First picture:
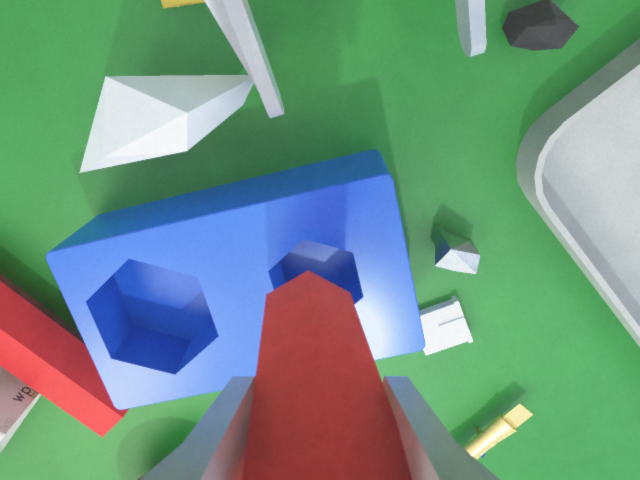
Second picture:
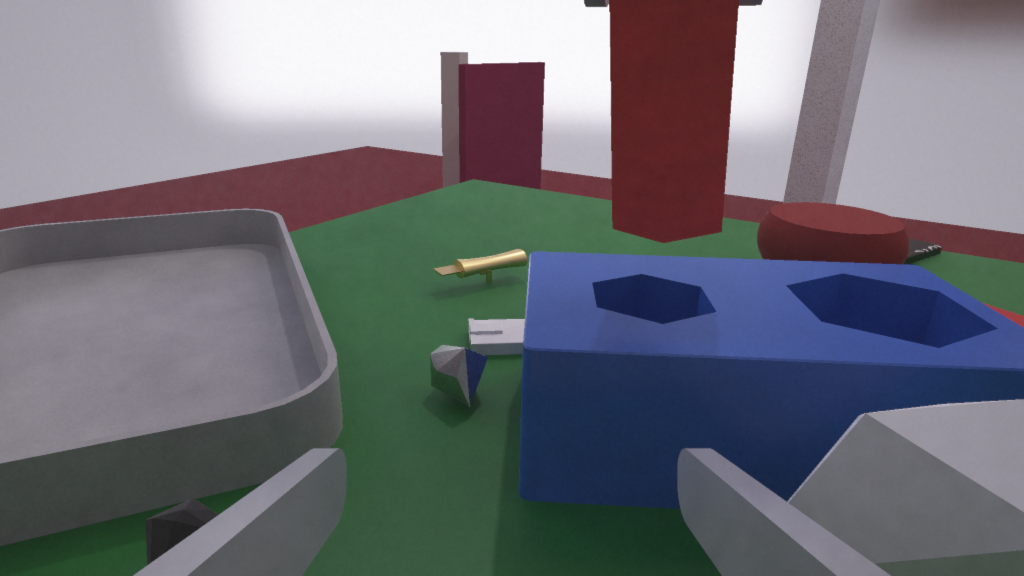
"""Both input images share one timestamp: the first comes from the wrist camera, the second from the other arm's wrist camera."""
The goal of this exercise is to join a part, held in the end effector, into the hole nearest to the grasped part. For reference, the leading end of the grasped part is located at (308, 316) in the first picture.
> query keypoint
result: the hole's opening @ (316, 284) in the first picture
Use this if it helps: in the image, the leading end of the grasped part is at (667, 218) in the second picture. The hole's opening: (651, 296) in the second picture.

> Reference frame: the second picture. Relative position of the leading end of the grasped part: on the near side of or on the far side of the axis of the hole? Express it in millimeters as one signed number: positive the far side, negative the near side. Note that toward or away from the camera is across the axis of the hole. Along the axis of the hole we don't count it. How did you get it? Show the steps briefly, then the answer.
The second picture: leading end at (667, 218), hole at (651, 296)
The first picture: leading end at (308, 316), hole at (316, 284)
Let g be the gap along the axis, d the offset away from the second picture's camera, and s the offset to the right in the second picture
s ≈ 2.0 mm
In the second picture it looks 20.4 mm out along the axis: 0.93 g + 0.37 d = 20.4
In the first picture it looks 10.3 mm out along the axis: 0.43 g + 0.9 d + 0.08 s = 10.3
Solving: g = 21.5 mm, d = 1.0 mm
Answer: 1.0
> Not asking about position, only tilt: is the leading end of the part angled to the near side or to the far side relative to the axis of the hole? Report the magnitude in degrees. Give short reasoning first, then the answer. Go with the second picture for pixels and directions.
If it were straight, the part would be seen about 75° from end-on
It's seen about 68° from end-on
Its tail end leans 75 - 68 = 7° to the near side, so its leading end points to the far side
Answer: far side, 7°
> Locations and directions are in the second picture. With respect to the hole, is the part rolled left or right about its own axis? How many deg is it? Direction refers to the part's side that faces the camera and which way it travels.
left, 14°
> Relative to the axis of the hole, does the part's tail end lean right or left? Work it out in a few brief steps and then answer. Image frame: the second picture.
Leading end at (667, 218)
30 mm back along its center line: (671, 99)
If it were straight, that would be at (682, 97)
The difference has a component of 10.2 px left
At about 4.34 px/mm, that's 10.2 / 4.34 = 2.4 mm
Its tail end leans asin(2.4 / 30) = 5° that way, so its leading end points right
Answer: left
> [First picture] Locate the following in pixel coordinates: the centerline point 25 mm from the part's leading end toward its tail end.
(312, 350)
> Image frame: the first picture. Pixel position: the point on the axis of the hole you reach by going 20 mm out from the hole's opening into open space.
(314, 311)
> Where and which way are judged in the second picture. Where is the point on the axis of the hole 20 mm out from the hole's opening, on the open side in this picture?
(659, 224)
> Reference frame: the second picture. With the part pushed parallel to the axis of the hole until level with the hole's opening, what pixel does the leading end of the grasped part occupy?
(658, 296)
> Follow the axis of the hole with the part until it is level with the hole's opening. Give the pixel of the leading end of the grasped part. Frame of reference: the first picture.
(310, 286)
